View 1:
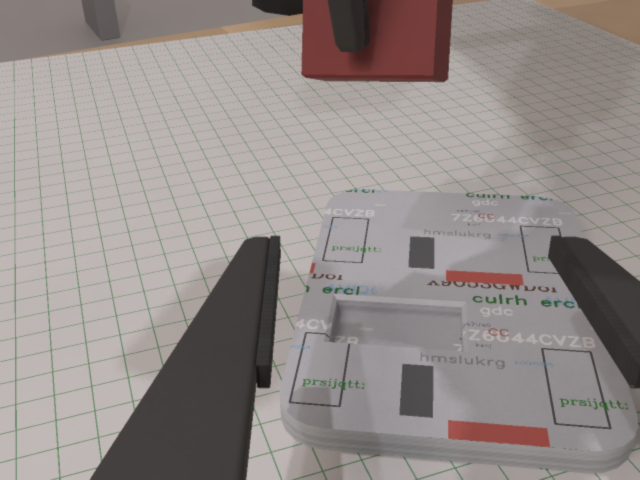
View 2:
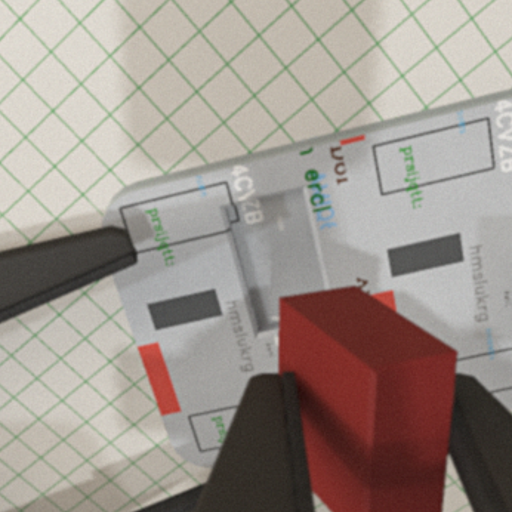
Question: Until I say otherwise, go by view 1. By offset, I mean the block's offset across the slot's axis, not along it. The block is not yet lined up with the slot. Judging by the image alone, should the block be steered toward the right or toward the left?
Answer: Toward the right
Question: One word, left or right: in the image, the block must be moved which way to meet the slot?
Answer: right
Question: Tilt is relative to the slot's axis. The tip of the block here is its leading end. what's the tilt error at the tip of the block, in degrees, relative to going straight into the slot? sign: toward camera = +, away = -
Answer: +23°
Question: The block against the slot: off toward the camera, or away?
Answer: away
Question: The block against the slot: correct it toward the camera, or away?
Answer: toward the camera
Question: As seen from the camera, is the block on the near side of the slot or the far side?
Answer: far
